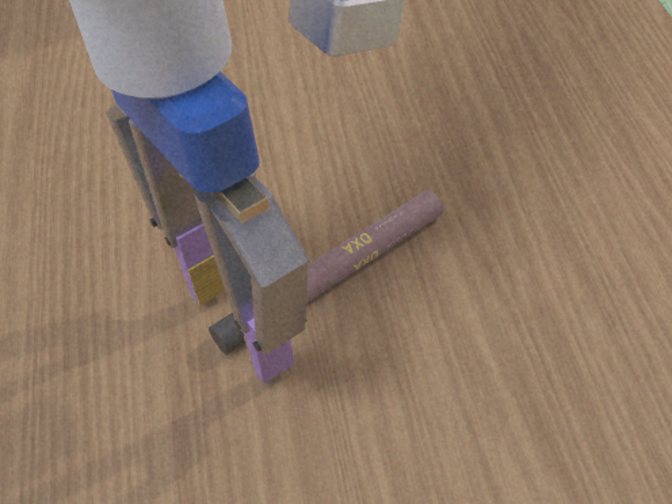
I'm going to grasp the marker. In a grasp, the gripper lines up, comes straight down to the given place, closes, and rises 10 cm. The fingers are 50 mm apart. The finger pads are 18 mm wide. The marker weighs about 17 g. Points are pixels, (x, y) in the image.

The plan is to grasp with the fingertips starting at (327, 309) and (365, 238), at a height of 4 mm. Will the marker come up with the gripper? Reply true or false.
false
